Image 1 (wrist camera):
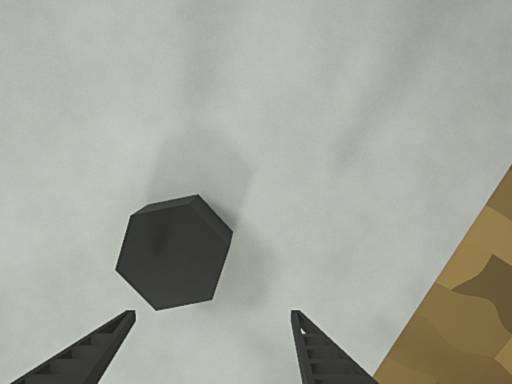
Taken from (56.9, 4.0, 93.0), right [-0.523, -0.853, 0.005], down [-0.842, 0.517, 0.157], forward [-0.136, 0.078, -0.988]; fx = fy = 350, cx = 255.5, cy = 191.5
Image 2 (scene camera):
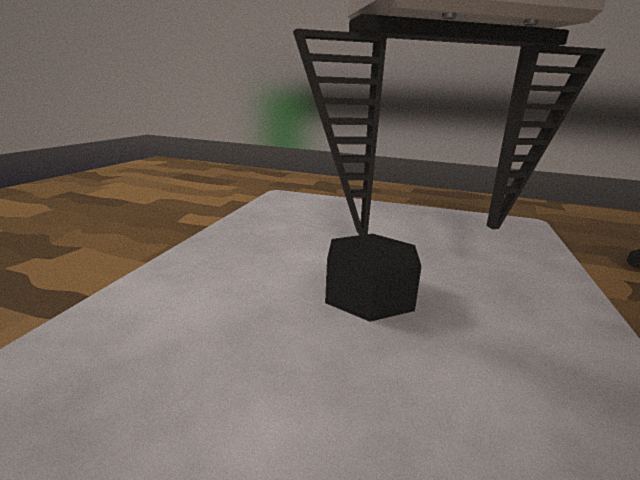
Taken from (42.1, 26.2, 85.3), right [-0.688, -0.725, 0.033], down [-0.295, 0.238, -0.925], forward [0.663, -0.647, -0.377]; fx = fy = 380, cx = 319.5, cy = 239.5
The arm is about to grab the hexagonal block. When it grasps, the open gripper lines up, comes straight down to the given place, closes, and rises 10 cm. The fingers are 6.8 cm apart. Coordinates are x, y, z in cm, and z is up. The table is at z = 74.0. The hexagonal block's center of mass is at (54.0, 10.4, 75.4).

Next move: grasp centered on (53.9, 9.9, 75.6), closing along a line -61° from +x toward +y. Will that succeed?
Yes.

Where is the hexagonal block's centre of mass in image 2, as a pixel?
(371, 273)
